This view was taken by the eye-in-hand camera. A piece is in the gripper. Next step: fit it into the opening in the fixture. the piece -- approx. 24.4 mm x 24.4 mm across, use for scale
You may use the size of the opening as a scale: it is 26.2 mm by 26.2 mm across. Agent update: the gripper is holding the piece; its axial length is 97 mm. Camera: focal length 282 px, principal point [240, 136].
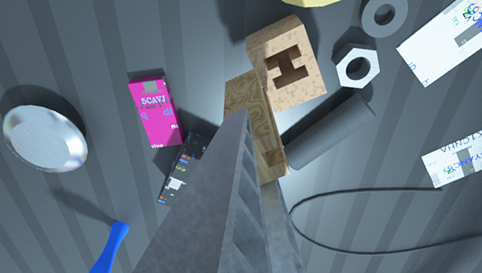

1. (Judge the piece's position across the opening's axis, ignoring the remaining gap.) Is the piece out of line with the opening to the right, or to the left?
left
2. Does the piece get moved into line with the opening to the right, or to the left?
right
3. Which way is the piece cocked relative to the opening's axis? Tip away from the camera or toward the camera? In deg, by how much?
away, 2°
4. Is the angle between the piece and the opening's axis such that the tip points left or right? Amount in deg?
left, 3°
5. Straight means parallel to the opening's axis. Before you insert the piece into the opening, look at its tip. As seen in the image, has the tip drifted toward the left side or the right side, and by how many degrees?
The left side, 3 degrees
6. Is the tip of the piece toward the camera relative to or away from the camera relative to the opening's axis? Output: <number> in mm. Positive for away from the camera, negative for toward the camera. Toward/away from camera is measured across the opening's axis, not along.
9.3
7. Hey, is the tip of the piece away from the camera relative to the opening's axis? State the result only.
yes
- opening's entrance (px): [286, 67]
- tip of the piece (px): [247, 89]
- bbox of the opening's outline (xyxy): [263, 45, 308, 88]
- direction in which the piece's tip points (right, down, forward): [-0.03, -0.50, 0.86]
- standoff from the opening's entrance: 3.2 mm
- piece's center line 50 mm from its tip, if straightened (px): [247, 122]
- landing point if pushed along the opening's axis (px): [247, 87]
